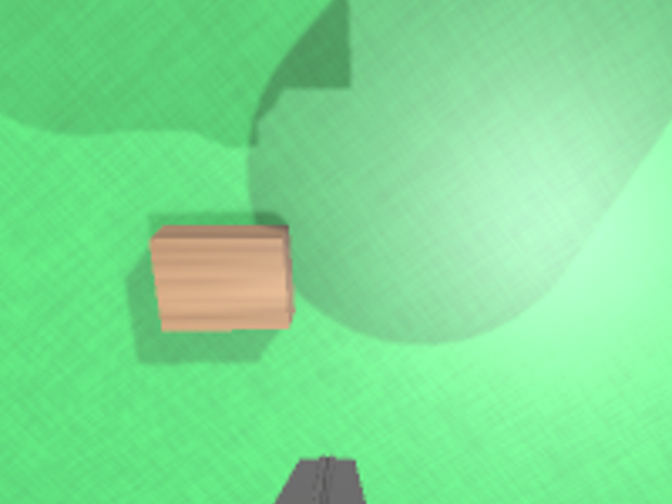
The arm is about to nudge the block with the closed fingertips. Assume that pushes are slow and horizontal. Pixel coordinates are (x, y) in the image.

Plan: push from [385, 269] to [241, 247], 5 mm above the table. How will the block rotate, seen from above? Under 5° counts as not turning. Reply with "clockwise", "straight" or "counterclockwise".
counterclockwise
